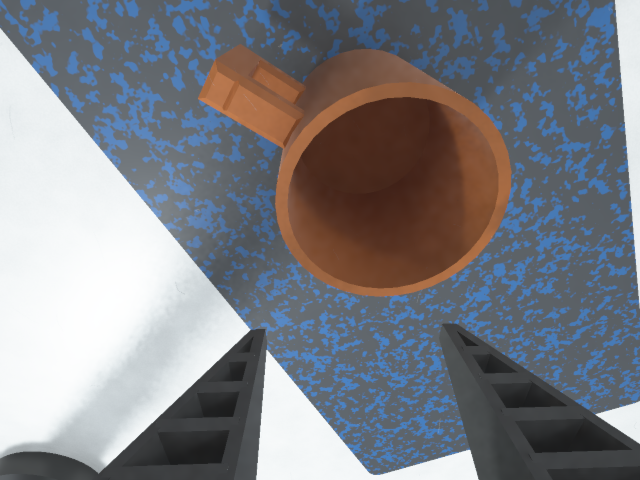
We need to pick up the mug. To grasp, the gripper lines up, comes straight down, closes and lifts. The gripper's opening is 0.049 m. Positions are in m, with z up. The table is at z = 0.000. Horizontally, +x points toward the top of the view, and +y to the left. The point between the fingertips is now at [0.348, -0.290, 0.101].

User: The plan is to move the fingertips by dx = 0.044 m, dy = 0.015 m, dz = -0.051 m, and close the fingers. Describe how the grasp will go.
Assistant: It's held firmly, and lifts cleanly.

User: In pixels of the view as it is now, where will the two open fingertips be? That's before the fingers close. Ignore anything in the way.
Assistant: [227, 129] and [374, 125]

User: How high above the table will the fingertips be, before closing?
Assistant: 0.050 m
